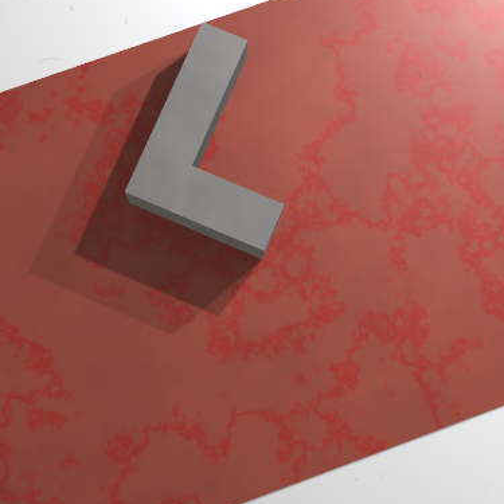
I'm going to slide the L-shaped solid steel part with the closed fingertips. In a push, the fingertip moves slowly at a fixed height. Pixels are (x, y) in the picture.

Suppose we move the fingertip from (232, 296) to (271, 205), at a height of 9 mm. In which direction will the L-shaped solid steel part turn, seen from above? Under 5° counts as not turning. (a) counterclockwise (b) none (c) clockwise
a
